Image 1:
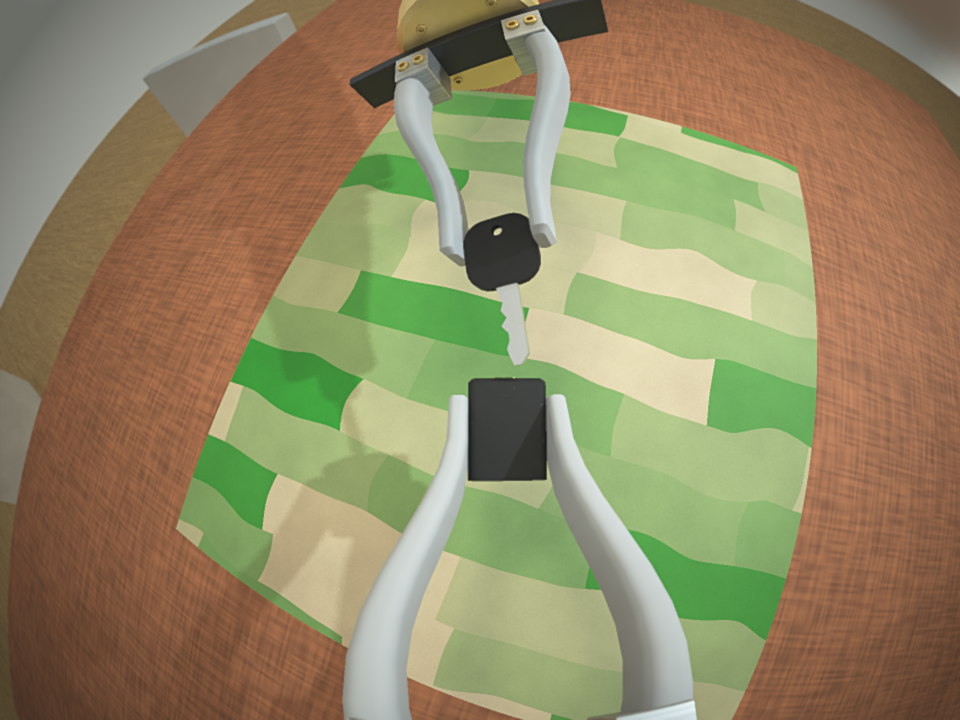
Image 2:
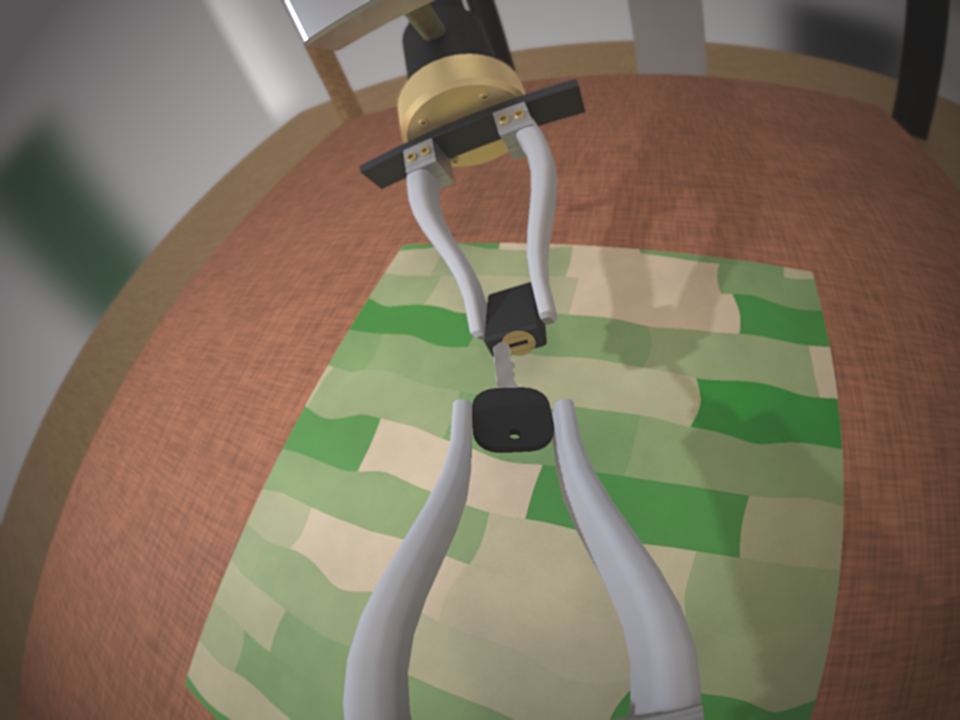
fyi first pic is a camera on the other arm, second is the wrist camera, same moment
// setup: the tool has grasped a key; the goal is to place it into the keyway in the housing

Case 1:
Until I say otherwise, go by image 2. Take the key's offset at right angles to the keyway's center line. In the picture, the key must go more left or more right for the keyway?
More right
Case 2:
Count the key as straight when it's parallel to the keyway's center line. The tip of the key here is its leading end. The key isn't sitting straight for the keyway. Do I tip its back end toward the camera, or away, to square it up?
Away
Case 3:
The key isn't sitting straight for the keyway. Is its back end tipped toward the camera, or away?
Toward
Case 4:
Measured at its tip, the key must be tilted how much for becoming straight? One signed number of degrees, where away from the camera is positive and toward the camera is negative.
-5°
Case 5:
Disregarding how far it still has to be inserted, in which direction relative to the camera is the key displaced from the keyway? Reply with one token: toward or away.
toward
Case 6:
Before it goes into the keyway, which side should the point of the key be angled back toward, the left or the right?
It should be angled back toward the right.
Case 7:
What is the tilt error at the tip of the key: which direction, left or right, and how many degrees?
Left, 6°
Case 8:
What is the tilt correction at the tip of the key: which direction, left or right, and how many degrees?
Right, 6°
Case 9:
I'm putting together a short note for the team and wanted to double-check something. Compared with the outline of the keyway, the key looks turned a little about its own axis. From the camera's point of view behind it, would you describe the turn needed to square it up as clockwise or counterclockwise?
Counterclockwise
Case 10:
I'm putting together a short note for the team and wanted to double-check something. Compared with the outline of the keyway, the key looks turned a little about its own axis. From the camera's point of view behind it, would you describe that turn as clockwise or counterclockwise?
Clockwise
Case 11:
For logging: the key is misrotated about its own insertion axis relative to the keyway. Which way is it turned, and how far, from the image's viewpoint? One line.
clockwise 23 degrees
